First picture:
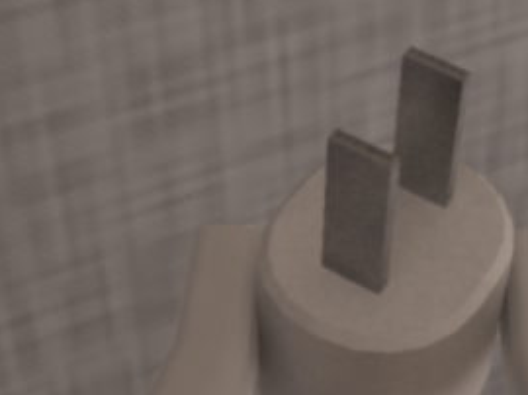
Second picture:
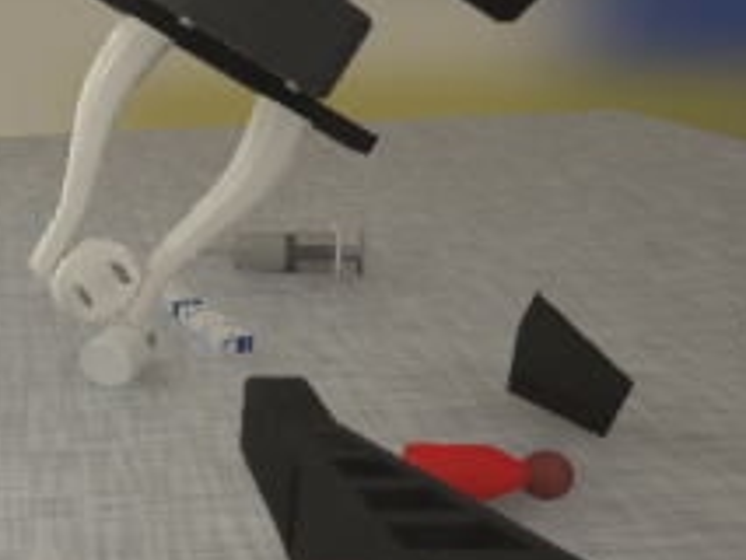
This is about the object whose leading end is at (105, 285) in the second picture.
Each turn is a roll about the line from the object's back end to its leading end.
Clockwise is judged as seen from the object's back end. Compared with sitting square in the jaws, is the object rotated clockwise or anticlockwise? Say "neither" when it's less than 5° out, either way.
anticlockwise
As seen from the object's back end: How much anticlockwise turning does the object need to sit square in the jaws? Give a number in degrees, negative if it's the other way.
-30
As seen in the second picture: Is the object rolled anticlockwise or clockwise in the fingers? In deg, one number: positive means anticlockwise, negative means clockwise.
-30
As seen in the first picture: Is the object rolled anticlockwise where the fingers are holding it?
no
